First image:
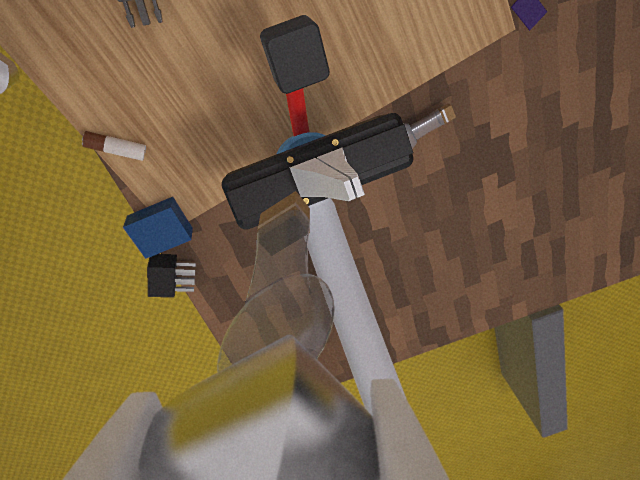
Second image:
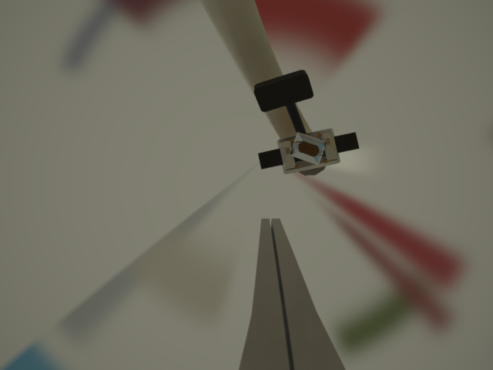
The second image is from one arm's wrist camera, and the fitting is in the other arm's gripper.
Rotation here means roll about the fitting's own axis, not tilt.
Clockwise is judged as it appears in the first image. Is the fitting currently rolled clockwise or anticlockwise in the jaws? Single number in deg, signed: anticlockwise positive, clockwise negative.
31.5
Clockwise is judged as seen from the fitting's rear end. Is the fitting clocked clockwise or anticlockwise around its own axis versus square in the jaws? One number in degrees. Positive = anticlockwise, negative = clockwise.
31.5
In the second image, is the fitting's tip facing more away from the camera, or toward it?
Toward
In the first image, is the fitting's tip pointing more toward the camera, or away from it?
Away
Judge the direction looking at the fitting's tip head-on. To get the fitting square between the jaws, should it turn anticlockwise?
Yes
